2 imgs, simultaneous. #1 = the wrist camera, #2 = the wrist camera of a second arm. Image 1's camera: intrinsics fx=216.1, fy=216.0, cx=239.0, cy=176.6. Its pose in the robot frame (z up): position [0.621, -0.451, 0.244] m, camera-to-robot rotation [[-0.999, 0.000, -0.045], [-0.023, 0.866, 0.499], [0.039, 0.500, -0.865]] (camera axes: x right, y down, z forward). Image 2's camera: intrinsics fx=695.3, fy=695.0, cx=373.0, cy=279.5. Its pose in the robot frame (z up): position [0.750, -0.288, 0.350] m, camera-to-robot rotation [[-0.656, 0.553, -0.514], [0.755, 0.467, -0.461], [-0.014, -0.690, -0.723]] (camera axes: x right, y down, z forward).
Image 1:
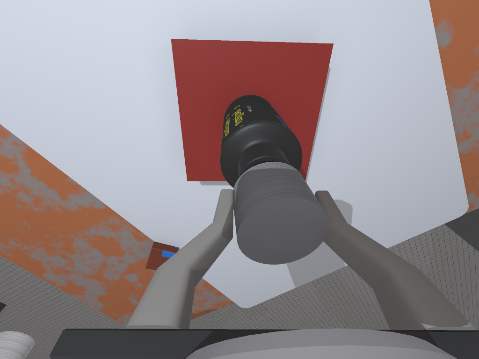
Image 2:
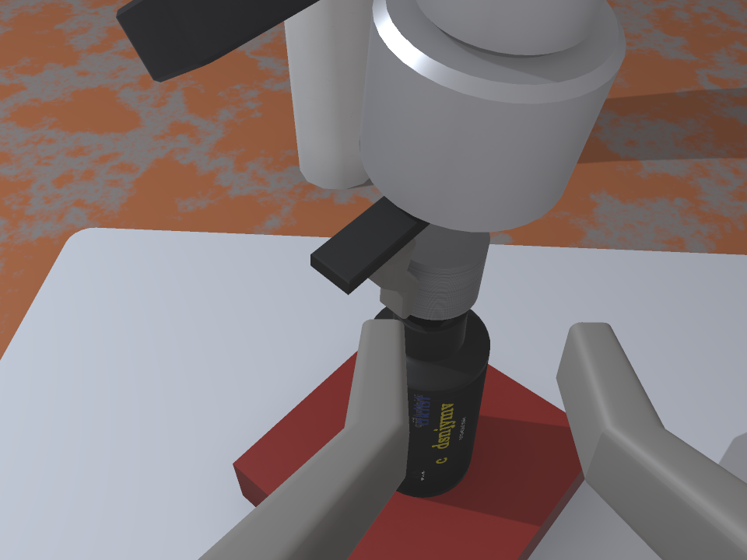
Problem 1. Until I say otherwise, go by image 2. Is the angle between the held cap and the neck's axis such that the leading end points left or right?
Left

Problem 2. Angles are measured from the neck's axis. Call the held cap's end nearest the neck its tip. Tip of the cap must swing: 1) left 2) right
2

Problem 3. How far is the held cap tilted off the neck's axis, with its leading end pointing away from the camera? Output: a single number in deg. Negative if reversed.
-2

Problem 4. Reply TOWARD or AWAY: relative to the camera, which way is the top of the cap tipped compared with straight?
AWAY

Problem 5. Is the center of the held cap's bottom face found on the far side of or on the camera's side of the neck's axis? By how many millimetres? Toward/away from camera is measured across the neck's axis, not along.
Camera's side, 1 mm
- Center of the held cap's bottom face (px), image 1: [268, 193]
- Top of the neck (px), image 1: [266, 181]
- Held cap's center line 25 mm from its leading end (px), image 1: [282, 231]
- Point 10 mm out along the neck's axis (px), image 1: [269, 191]
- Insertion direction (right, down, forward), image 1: [-0.04, -0.50, 0.87]
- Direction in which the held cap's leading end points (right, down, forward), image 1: [-0.09, -0.53, 0.85]
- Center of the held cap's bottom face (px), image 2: [431, 285]
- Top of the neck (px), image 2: [430, 304]
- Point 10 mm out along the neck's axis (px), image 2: [432, 286]
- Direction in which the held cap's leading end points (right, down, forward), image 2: [-0.04, 0.70, 0.71]
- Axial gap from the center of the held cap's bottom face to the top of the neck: 11 mm
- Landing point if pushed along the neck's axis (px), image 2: [430, 305]
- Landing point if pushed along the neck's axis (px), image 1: [265, 181]

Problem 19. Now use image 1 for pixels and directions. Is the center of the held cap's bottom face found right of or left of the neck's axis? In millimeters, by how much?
Left, 1 mm
